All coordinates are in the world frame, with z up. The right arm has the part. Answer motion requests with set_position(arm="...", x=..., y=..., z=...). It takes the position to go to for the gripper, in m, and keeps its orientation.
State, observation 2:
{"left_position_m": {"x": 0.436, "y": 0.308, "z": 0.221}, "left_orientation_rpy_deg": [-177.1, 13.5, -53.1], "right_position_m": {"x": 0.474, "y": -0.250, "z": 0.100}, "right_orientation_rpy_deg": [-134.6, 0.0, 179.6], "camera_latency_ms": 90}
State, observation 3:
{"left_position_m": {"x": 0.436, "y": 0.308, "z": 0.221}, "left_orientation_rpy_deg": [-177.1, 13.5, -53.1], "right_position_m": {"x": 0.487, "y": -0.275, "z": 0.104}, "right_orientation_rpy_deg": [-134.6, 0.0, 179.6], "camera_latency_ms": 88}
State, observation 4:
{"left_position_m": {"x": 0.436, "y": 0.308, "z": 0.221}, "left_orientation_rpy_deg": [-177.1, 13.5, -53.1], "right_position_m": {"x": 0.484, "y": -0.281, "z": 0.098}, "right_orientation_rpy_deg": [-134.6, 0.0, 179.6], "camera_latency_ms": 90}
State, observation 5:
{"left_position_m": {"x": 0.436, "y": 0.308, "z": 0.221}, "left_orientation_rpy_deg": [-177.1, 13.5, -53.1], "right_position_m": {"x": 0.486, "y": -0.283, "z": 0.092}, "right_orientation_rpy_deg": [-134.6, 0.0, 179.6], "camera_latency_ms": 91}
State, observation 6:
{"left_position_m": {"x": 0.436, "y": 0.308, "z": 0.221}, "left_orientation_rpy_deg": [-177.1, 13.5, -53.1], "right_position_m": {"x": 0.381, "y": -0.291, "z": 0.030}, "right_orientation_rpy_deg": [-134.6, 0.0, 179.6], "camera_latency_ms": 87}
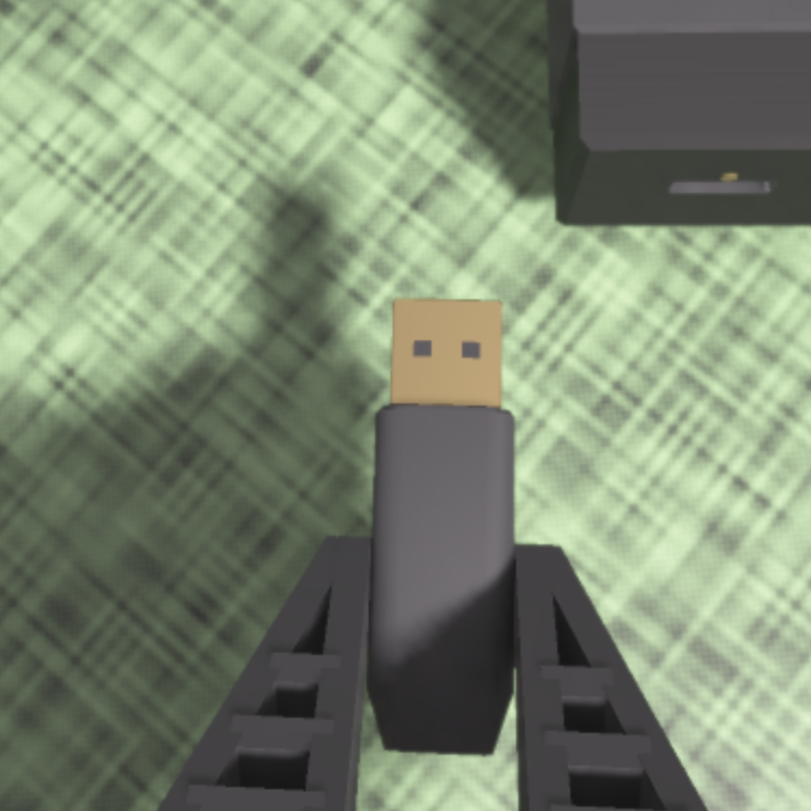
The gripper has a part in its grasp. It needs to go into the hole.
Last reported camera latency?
87 ms
